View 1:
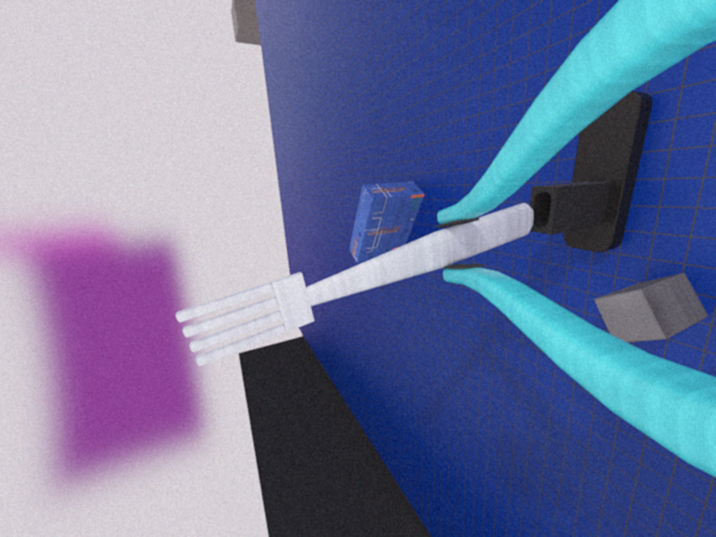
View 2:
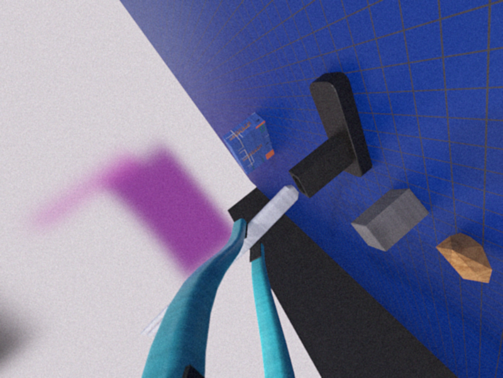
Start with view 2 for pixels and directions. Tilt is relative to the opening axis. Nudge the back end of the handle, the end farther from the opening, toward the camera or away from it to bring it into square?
Toward the camera
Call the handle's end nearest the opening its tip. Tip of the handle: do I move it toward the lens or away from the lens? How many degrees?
Away from the lens, 5°
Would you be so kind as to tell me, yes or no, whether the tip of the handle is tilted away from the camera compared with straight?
No
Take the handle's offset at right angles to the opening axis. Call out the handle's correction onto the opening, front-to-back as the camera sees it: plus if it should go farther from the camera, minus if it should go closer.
-5.0 mm
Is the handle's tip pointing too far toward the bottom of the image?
No
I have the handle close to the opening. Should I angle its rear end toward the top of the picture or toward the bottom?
Top
